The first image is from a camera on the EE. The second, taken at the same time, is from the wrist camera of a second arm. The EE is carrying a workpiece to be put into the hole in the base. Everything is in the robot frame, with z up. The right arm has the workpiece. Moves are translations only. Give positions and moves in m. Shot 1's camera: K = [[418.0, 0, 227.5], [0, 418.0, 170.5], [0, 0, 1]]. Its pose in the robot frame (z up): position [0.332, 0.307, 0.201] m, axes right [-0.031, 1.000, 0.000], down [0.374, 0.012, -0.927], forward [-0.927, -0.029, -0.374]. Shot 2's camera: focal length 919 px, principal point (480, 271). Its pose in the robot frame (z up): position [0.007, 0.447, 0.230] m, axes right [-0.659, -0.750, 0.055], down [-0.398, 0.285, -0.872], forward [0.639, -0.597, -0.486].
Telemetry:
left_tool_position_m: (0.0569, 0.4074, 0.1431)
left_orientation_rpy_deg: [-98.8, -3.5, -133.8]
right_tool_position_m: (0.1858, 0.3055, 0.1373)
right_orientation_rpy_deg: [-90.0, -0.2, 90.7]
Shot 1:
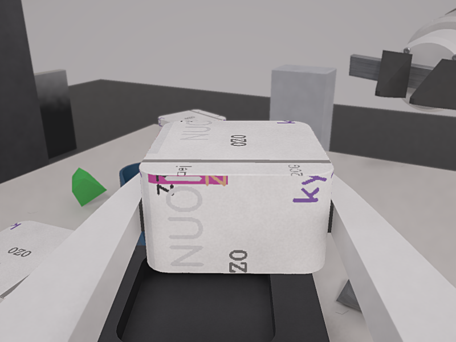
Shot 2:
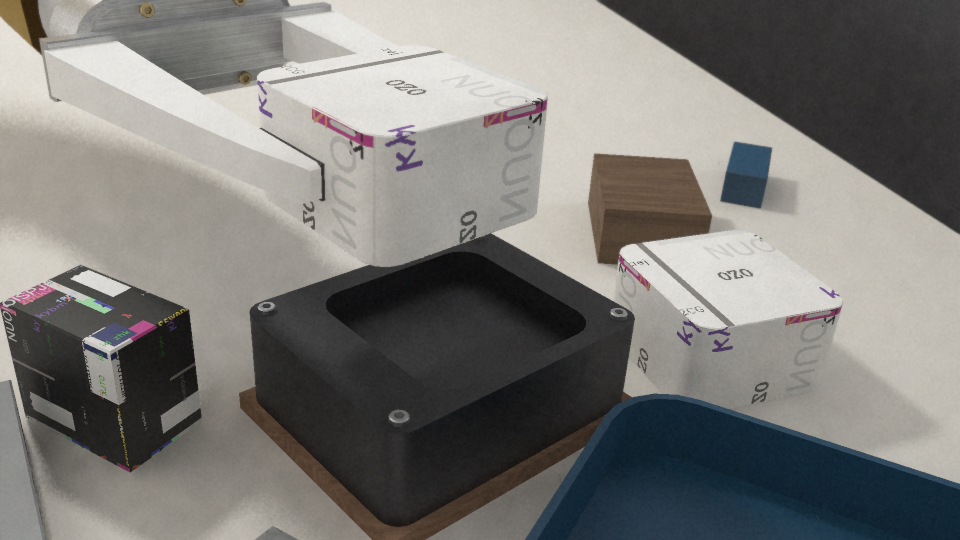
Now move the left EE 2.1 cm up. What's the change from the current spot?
(0.0000, 0.0000, 0.0210)
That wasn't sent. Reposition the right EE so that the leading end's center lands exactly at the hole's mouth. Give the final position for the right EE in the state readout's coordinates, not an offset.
(0.1772, 0.2906, 0.1002)
